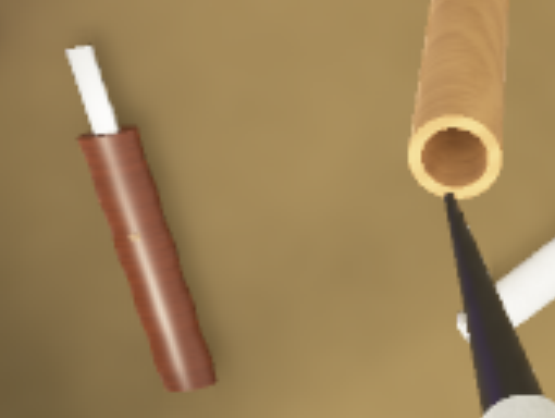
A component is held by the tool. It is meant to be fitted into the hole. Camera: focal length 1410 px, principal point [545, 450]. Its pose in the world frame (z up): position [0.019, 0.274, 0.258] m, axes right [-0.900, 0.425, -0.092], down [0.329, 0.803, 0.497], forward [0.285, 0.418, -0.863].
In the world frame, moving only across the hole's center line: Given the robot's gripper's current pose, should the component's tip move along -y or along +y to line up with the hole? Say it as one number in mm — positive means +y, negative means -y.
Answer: 0

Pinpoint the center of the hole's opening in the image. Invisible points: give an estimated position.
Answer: [454, 158]

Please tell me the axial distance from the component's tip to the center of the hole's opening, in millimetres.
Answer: 11 mm

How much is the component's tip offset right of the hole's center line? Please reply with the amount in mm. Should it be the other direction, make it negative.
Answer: 0

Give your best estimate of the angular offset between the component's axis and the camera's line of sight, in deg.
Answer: 32 degrees

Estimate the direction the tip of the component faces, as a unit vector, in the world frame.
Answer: [0.18, -0.30, -0.94]

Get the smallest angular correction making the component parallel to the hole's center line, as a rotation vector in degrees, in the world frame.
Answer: [6, 10, -2]

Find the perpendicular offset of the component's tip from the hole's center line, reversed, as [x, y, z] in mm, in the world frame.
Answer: [0.0, 0.4, -0.1]

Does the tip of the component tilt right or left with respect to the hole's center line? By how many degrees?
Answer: Left, 12 degrees

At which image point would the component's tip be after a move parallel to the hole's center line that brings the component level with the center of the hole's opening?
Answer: [453, 155]
